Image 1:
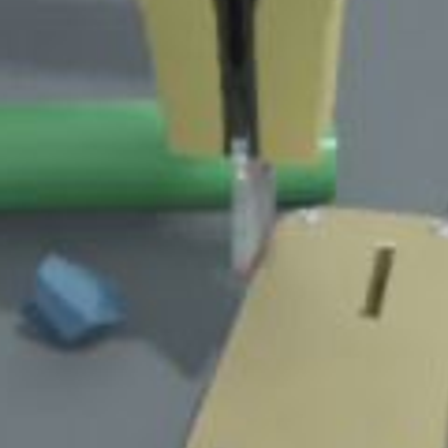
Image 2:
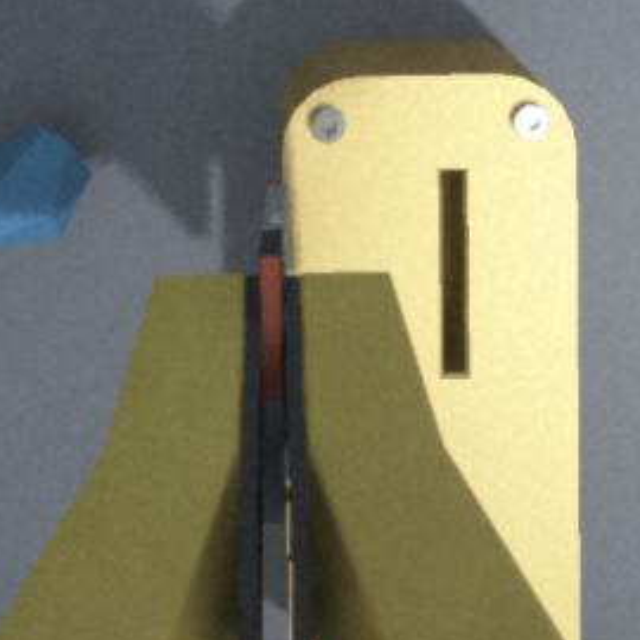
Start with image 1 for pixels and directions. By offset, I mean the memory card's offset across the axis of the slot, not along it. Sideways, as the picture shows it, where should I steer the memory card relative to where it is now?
Further right
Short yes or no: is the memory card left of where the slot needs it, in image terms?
Yes
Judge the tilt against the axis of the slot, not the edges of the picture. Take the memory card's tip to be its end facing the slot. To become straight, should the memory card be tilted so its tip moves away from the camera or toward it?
It should be tilted so its tip moves away from the camera.
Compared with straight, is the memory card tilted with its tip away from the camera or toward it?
It's tilted with its tip toward the camera.
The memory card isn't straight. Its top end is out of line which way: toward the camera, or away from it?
away
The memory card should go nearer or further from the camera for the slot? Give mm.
Nearer, 3.3 mm.
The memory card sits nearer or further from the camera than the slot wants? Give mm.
Further, 3.3 mm.
